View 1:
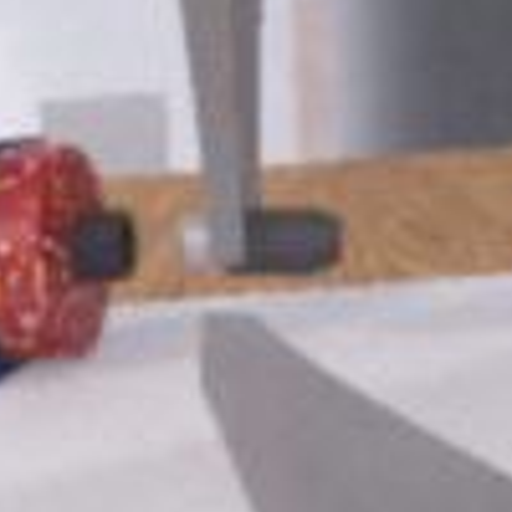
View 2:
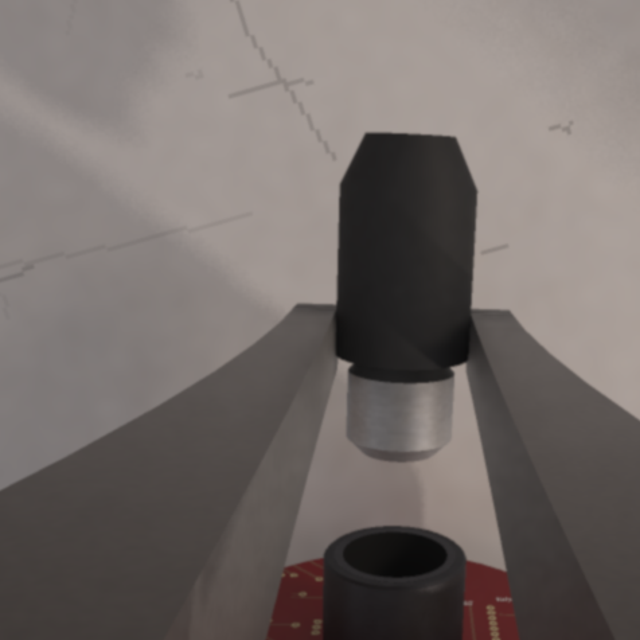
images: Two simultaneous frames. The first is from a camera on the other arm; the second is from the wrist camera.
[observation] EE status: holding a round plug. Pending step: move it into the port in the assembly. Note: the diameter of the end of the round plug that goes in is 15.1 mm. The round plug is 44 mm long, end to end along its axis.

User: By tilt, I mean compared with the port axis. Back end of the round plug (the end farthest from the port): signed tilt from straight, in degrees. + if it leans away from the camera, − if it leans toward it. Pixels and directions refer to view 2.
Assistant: 2°
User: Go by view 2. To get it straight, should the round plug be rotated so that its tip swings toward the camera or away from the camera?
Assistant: Away from the camera
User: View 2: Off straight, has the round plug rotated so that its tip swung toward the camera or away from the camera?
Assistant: Toward the camera
